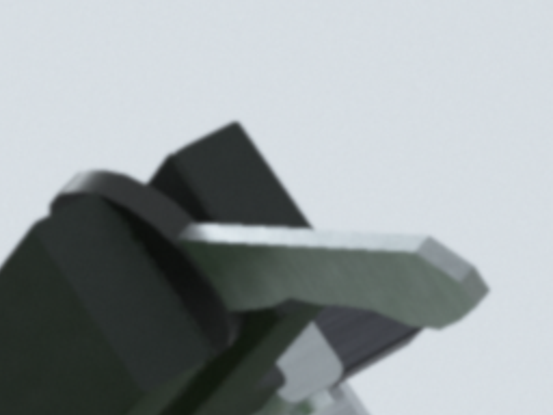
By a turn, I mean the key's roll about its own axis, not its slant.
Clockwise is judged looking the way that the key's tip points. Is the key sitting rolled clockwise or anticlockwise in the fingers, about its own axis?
clockwise
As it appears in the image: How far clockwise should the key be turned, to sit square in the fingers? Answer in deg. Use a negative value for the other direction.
+18
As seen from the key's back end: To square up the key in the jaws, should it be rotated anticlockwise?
yes
